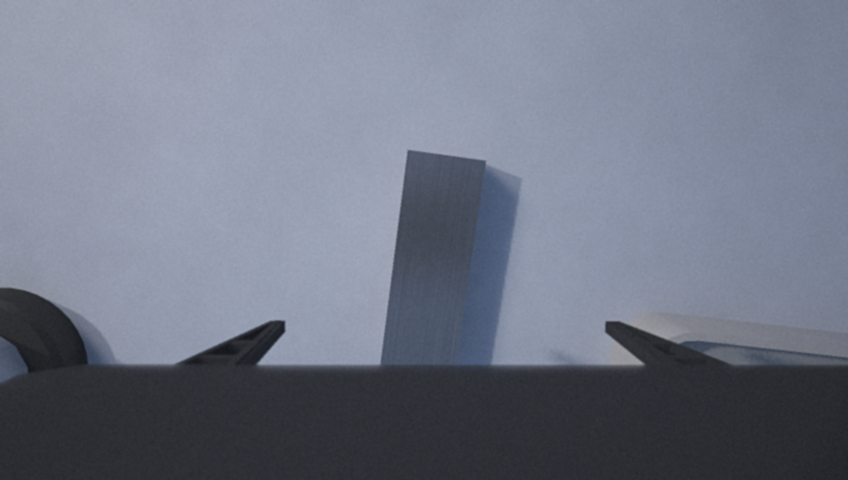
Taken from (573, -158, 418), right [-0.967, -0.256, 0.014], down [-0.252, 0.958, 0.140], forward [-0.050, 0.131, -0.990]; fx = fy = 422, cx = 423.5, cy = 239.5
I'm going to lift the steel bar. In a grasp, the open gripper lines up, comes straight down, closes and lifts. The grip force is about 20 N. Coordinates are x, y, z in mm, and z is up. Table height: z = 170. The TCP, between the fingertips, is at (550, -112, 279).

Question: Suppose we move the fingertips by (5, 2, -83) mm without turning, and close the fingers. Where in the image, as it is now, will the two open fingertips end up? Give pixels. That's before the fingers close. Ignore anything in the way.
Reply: (323, 273) and (527, 274)

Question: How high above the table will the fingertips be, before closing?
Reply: 26 mm

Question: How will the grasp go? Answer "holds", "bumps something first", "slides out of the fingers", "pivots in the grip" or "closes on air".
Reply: closes on air

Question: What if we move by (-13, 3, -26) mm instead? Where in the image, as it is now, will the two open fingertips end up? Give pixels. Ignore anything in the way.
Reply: (335, 318) and (603, 319)

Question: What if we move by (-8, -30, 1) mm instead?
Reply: (328, 248) and (658, 249)
